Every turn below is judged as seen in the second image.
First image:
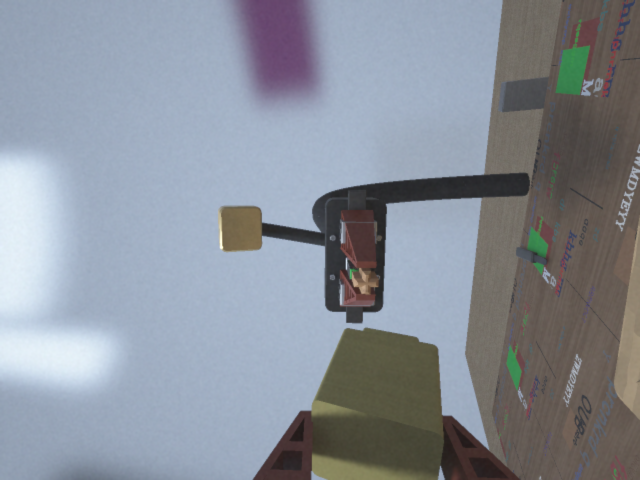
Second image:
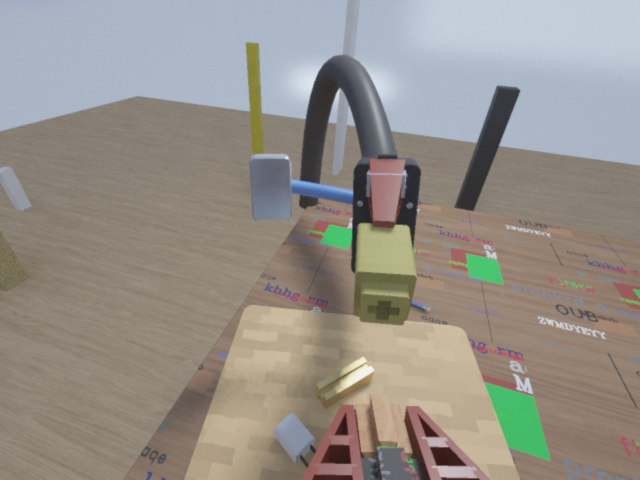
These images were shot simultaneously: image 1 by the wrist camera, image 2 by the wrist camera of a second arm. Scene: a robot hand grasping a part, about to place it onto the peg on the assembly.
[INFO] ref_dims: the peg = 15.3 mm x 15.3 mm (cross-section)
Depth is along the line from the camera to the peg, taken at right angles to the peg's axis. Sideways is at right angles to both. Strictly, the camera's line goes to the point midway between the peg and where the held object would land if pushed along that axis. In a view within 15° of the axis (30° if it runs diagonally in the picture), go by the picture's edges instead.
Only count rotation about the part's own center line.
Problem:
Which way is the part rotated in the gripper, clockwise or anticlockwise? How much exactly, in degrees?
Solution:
clockwise, 1°

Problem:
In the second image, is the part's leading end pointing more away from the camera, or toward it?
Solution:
toward
